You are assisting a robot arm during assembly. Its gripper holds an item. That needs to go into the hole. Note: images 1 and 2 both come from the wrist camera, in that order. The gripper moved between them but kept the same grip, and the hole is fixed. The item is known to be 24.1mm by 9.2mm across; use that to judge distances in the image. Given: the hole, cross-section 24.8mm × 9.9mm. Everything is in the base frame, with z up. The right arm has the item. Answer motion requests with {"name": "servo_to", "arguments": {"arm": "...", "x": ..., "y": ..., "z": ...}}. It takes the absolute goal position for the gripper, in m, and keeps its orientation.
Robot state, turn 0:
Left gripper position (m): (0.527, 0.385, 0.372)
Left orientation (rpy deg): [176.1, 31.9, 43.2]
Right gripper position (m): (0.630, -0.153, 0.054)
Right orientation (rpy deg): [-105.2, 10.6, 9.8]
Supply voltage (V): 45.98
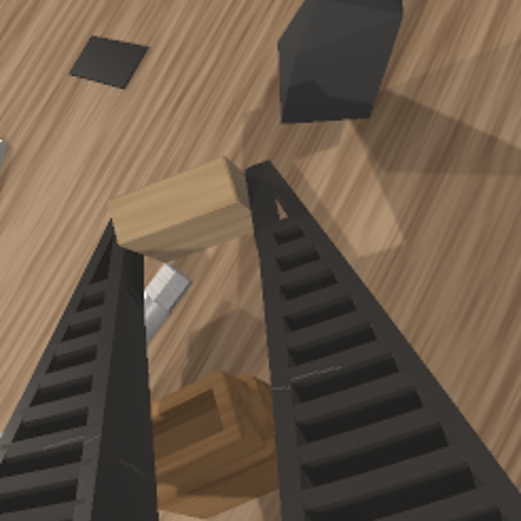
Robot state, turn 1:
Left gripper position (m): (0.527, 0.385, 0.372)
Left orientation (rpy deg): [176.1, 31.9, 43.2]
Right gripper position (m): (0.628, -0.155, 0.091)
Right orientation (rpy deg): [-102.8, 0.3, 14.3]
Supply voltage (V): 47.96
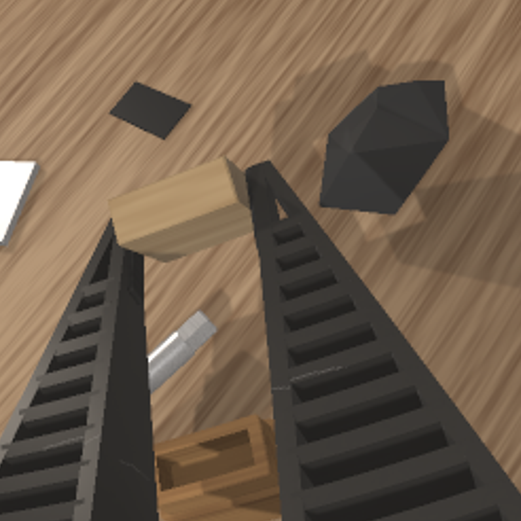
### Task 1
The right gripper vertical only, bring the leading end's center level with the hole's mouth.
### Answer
{"name": "servo_to", "arguments": {"arm": "right", "x": 0.628, "y": -0.155, "z": 0.044}}
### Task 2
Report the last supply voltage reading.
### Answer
47.96 V
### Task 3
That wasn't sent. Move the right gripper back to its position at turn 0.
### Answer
{"name": "servo_to", "arguments": {"arm": "right", "x": 0.630, "y": -0.153, "z": 0.054}}
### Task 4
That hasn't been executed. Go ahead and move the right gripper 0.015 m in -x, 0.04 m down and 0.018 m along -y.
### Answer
{"name": "servo_to", "arguments": {"arm": "right", "x": 0.613, "y": -0.173, "z": 0.051}}
